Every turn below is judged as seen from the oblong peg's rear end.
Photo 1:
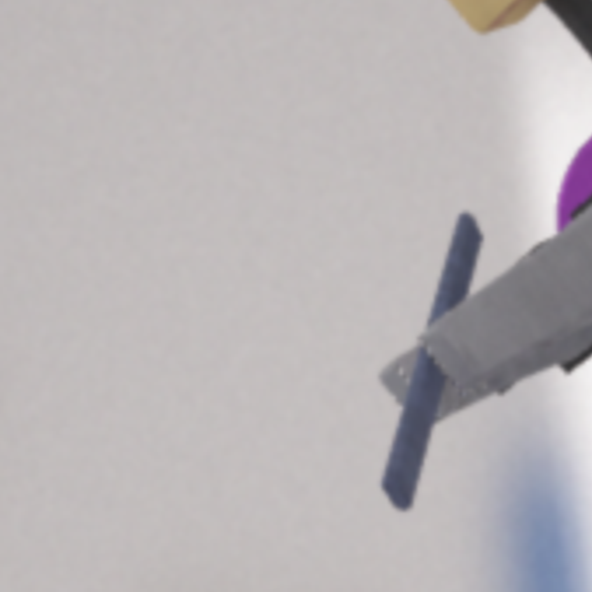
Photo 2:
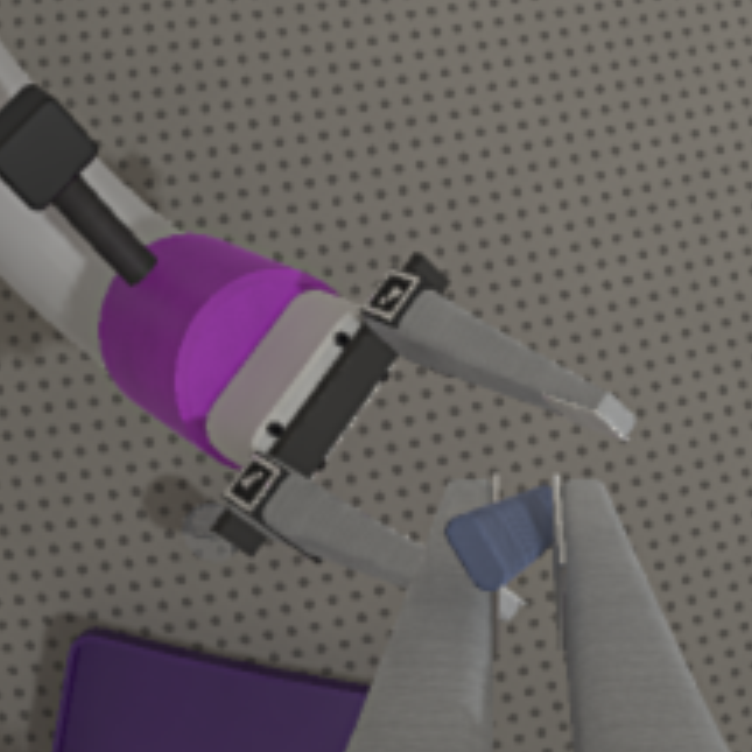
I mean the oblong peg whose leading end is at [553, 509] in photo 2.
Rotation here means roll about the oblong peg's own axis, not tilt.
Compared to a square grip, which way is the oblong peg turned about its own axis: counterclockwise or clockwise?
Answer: counterclockwise
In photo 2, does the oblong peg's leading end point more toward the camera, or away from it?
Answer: away
